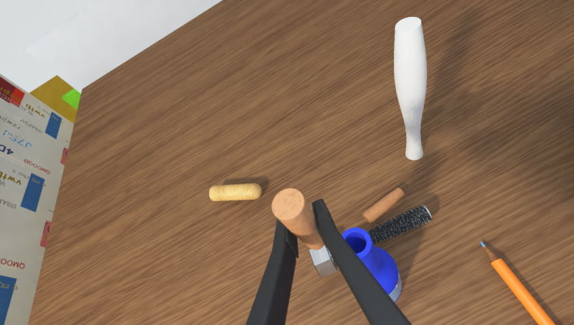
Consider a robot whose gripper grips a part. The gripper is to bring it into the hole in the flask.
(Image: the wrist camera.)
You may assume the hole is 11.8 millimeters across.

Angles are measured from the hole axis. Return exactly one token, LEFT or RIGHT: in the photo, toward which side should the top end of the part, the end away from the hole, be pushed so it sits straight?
LEFT
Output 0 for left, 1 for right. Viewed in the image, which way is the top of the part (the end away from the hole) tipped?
1
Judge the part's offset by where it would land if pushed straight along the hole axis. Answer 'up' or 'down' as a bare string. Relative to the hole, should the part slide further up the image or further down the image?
up
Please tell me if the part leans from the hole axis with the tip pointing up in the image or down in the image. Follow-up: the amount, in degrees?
Up, 1.0°
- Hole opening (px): (355, 242)
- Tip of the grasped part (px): (316, 240)
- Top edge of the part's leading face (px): (315, 231)
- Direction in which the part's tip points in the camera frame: [0.33, 0.53, 0.78]
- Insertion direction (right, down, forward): [0.37, 0.54, 0.76]
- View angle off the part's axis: 22.7°
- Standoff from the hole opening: 2.97 cm
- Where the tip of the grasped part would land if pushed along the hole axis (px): (332, 258)
